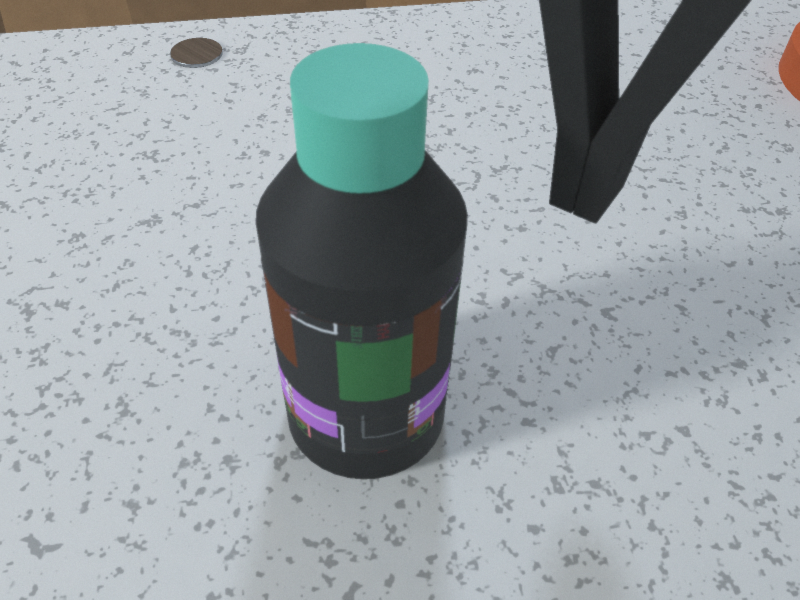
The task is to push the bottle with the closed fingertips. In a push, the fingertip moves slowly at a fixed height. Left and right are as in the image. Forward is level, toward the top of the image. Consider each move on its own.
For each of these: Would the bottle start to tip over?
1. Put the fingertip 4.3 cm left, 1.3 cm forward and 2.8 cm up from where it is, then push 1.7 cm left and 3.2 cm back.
Yes.
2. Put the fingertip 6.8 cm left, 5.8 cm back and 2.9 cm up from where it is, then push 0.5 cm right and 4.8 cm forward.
Yes.
